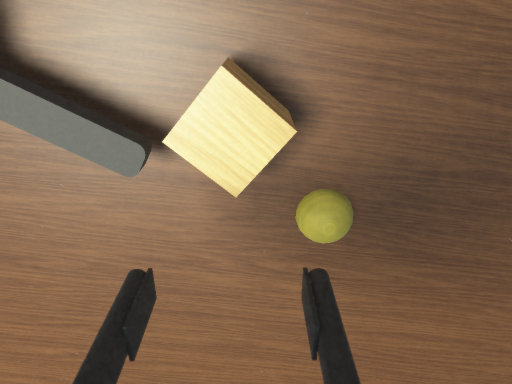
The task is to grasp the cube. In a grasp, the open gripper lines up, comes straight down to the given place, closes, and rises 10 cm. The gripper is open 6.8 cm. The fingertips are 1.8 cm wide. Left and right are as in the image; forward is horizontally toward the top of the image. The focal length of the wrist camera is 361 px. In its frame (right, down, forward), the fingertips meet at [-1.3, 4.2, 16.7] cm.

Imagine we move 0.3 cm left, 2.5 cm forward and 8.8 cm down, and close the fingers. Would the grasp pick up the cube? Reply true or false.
false

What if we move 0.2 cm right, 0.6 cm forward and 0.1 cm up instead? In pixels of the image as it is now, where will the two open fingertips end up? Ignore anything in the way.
[156, 273] and [307, 272]

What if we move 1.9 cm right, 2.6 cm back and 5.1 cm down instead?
[210, 263] and [319, 262]
